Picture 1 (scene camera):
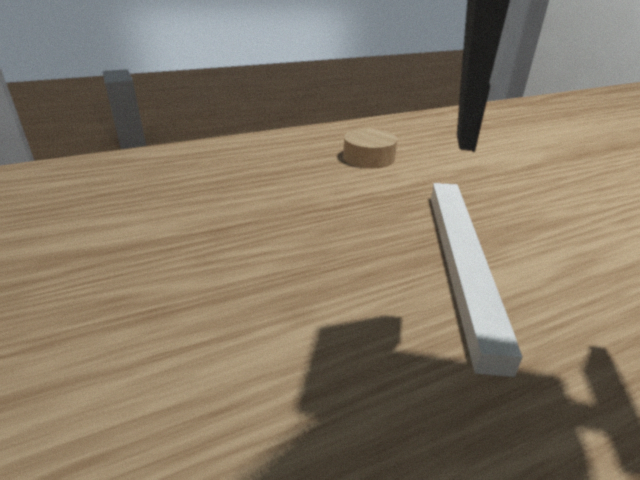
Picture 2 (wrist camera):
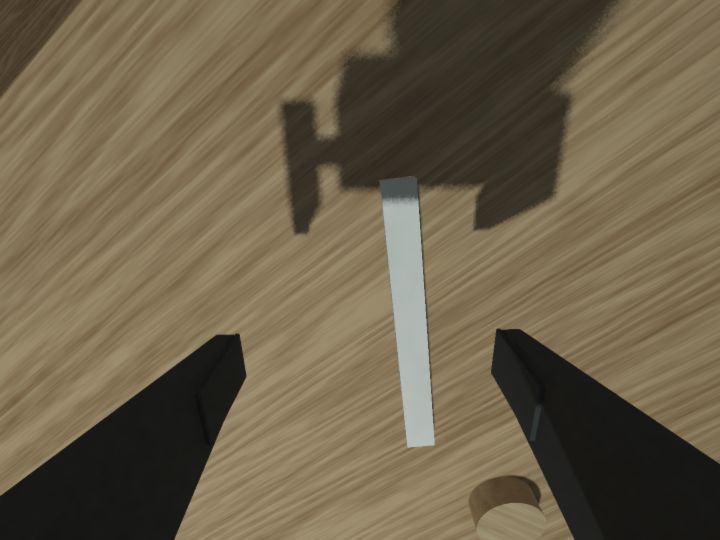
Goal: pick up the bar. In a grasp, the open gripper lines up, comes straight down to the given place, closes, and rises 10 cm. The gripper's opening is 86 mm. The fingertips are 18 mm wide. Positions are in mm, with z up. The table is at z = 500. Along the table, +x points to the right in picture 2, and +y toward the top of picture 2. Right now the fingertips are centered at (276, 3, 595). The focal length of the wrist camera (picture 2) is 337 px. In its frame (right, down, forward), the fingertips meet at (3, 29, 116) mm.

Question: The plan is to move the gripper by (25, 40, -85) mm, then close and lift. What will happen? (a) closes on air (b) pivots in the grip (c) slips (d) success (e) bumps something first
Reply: d

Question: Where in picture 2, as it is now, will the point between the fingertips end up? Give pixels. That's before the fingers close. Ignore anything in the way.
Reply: (412, 200)

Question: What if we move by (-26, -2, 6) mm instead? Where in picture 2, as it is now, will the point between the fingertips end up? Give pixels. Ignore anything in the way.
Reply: (289, 367)

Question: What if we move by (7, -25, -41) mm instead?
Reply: (379, 349)

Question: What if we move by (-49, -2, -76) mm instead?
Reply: (277, 279)

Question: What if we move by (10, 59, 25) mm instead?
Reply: (414, 185)
